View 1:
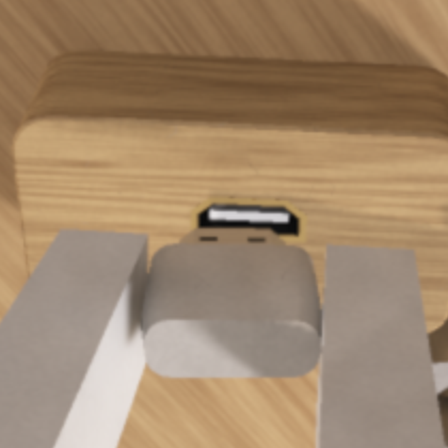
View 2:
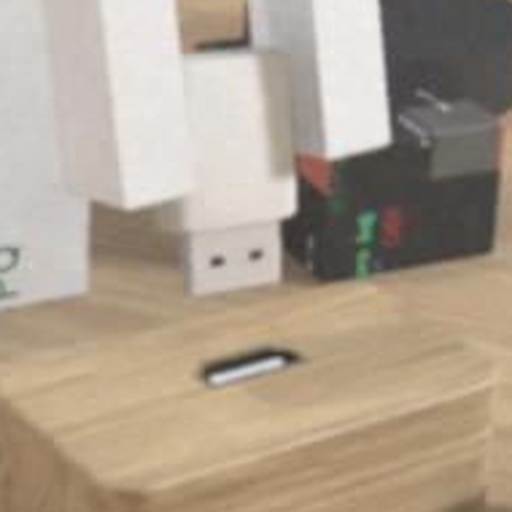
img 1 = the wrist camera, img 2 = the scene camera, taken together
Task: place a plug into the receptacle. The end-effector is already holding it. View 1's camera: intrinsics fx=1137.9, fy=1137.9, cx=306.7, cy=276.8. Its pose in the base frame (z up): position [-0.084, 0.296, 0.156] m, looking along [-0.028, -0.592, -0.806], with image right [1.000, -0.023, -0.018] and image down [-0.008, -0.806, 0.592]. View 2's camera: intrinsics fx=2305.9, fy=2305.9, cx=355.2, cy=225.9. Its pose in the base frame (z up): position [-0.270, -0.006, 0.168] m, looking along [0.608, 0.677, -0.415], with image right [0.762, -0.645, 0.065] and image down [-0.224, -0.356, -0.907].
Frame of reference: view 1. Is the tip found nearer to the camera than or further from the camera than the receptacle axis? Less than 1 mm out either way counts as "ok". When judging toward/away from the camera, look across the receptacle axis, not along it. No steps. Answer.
Nearer
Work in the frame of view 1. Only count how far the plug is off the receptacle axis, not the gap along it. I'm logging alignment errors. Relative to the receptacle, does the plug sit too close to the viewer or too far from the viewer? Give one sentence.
It sits too close to the viewer.
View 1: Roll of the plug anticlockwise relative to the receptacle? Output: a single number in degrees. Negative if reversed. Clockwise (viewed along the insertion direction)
0
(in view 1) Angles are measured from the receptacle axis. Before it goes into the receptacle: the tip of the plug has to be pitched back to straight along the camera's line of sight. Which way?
Toward the lens
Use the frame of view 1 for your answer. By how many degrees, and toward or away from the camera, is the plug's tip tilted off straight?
14 degrees, away from the camera.
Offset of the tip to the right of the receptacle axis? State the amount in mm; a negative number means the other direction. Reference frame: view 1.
-2
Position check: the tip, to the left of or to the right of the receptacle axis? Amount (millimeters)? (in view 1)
Left, 2 mm
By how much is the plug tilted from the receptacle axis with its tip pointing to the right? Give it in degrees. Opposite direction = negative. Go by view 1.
-3
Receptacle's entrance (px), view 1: [248, 219]
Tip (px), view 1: [232, 243]
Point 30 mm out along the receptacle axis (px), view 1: [233, 356]
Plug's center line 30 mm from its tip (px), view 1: [232, 344]
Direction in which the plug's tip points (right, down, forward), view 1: [-0.06, -0.39, 0.92]
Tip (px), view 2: [228, 287]
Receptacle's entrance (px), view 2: [247, 364]
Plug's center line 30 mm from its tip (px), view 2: [221, 64]
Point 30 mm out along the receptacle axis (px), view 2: [257, 160]
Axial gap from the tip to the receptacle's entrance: 11 mm
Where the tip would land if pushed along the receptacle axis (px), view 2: [224, 358]
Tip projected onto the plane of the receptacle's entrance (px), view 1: [237, 200]
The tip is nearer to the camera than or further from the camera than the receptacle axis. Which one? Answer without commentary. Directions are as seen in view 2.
Further
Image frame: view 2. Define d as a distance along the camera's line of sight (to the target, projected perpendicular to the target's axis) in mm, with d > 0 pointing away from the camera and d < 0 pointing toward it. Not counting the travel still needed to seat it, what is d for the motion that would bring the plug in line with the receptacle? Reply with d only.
-2
